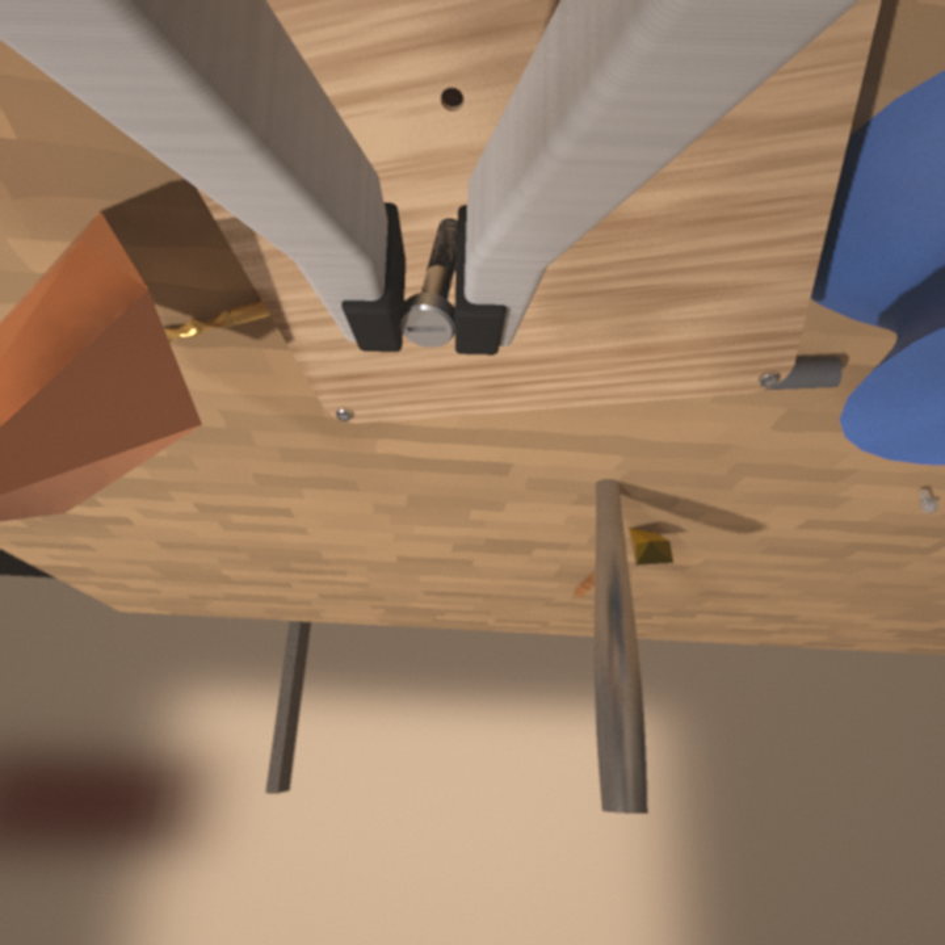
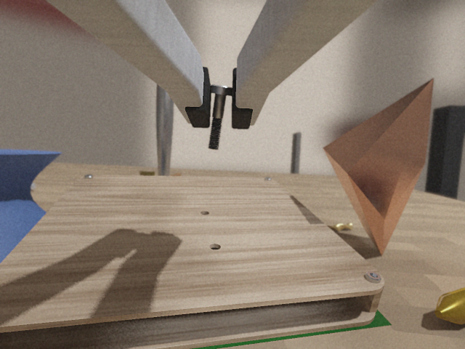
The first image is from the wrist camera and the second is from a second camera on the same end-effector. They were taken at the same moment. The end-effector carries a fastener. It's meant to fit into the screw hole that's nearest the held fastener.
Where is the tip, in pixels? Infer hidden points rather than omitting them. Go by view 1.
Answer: [451, 228]
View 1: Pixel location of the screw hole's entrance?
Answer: [452, 99]
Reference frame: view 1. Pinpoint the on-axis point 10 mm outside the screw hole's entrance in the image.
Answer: [446, 128]
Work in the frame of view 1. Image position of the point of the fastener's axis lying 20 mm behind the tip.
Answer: [427, 323]
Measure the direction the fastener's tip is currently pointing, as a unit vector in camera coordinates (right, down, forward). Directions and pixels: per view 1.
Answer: [0.15, -0.82, 0.55]
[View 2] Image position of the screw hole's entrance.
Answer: [215, 246]
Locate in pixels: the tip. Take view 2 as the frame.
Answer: [213, 148]
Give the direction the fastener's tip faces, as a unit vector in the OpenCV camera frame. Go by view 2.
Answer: [-0.15, 0.95, 0.26]
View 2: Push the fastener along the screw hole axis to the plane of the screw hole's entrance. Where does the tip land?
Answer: [206, 246]
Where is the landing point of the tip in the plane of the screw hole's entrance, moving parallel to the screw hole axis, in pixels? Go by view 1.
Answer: [470, 99]
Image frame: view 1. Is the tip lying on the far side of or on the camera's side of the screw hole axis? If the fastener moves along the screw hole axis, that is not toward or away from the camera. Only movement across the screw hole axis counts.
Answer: camera's side
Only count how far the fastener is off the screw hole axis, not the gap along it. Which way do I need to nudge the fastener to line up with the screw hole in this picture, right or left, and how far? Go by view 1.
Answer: Left, 3.3 mm
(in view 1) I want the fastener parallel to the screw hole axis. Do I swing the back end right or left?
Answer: right
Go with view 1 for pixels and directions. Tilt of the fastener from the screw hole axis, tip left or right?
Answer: right
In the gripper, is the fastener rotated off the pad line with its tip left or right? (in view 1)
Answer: right
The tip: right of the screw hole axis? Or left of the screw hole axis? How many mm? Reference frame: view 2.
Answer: left, 3.4 mm
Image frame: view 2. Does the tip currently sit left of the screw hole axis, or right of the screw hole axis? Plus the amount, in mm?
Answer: left, 3.4 mm
